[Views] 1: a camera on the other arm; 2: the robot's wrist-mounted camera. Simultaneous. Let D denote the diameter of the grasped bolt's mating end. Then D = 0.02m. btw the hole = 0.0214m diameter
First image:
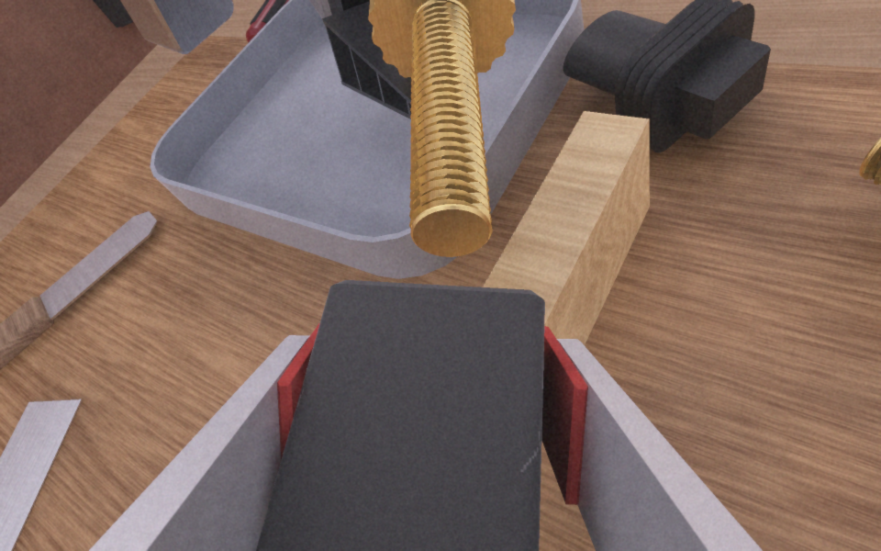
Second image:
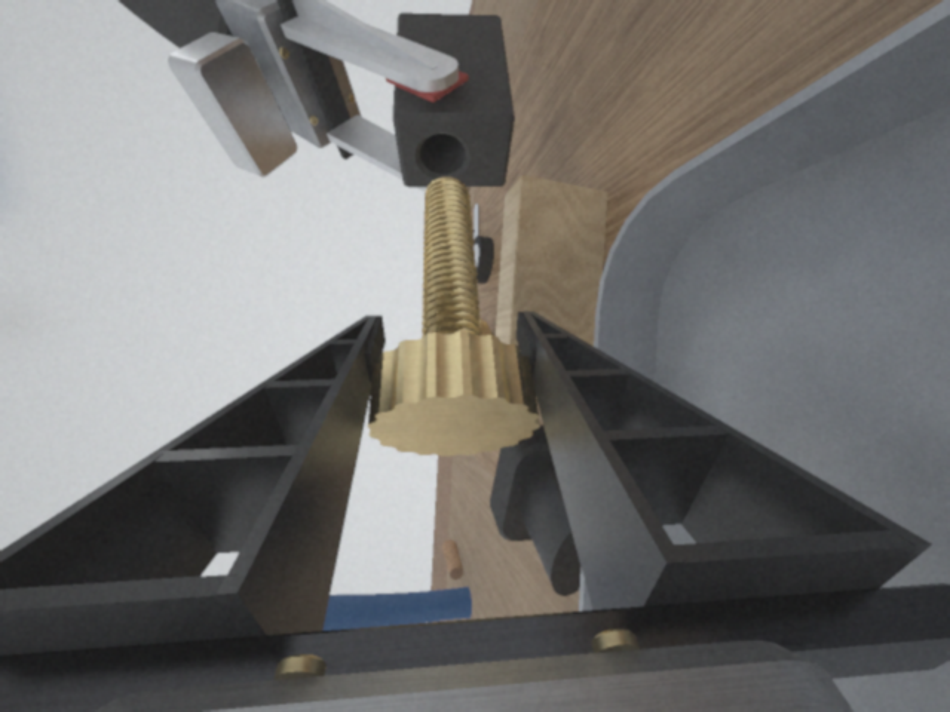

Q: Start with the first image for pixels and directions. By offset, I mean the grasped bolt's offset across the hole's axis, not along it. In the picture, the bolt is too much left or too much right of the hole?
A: Too much left
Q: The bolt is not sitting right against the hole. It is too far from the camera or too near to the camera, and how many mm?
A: Too far from the camera, by 1.9 mm.
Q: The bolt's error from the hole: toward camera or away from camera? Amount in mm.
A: Away from camera, 1.9 mm.
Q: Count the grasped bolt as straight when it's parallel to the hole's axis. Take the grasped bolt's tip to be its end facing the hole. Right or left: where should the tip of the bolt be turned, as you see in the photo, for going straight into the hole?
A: left
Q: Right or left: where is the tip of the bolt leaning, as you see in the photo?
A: right
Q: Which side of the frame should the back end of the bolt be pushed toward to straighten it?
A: Right
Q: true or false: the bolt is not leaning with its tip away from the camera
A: true
